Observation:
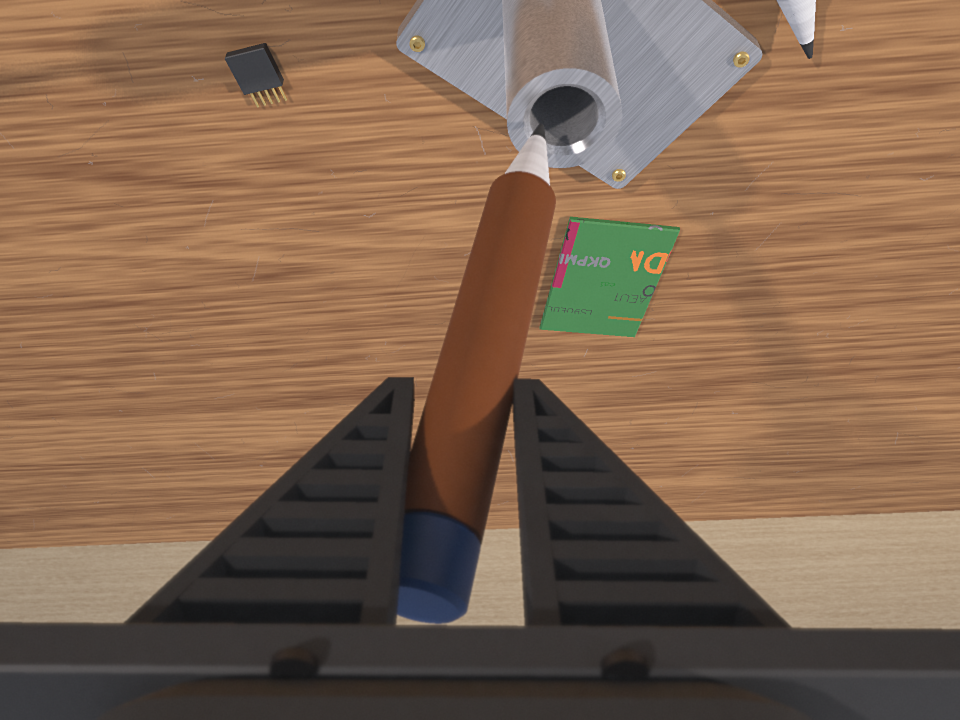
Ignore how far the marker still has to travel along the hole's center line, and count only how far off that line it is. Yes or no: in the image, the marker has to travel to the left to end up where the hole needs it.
No

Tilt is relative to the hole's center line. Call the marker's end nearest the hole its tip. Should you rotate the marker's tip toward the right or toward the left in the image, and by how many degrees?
Toward the left, 11°

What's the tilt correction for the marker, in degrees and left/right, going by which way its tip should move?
11° left

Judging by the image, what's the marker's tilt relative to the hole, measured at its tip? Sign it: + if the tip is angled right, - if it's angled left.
11°

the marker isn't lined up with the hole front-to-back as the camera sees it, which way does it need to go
back, away from the camera

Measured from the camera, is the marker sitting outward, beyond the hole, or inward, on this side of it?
Inward

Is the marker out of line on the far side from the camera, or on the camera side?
On the camera side, 0.9 mm.
